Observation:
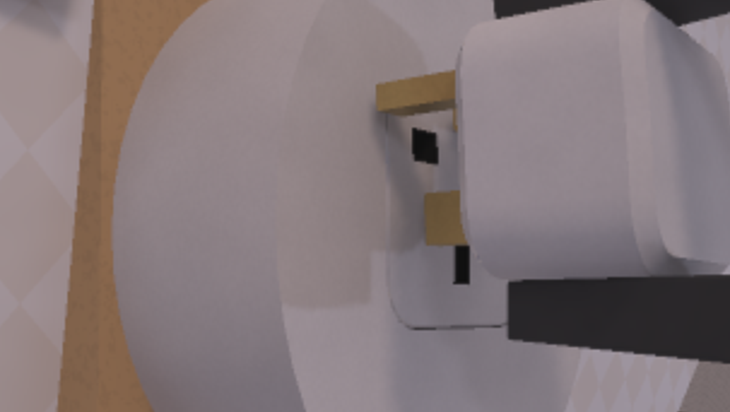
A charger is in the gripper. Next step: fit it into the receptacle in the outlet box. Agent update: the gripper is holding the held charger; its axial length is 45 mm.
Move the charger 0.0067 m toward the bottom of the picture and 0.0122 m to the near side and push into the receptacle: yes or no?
No. That move goes the wrong way. Move the charger 0.0067 m toward the bottom of the picture and 0.0122 m to the far side. Then guide it straight in.
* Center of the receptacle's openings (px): (461, 211)
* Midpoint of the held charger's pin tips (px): (428, 172)
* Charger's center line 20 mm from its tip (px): (541, 160)
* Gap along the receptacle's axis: 0.0018 m
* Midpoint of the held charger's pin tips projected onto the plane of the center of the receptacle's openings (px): (419, 172)
